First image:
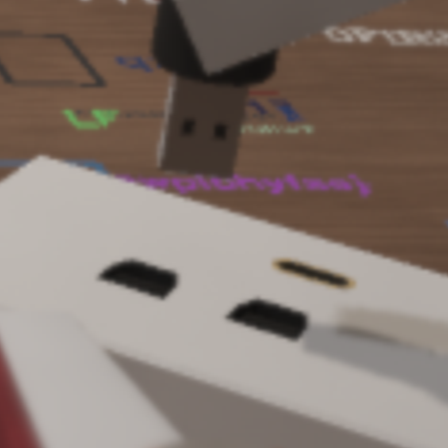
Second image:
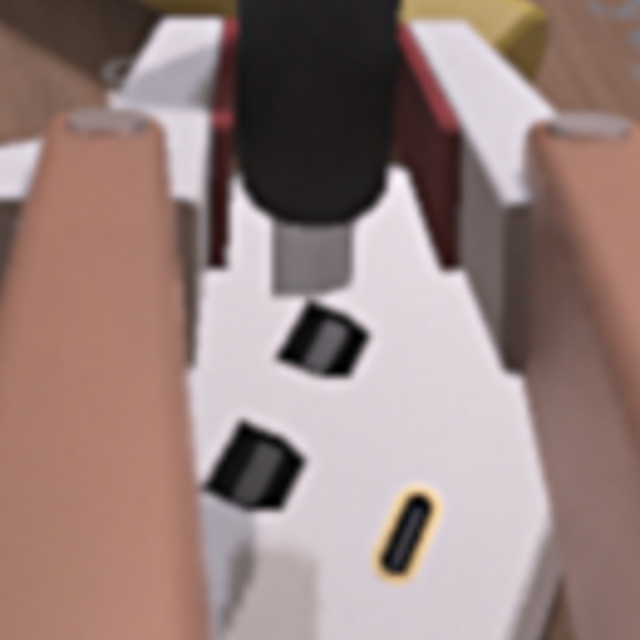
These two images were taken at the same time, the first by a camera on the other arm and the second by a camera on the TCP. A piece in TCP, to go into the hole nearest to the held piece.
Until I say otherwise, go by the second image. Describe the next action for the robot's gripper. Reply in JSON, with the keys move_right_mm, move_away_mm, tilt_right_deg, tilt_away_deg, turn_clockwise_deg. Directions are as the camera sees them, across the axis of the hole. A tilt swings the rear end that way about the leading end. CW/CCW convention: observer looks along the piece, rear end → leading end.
{"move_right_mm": 1.8, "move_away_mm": 3.5, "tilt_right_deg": 1, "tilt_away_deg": 1, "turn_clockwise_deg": 25}
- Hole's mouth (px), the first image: (142, 277)
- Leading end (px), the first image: (193, 163)
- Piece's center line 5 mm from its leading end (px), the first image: (200, 122)
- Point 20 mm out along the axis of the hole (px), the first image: (167, 116)
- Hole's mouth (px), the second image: (325, 342)
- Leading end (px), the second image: (311, 263)
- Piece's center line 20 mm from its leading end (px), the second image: (315, 106)
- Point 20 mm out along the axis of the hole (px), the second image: (334, 201)
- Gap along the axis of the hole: 15.5 mm
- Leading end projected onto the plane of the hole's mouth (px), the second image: (305, 371)
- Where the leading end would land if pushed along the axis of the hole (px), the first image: (172, 288)
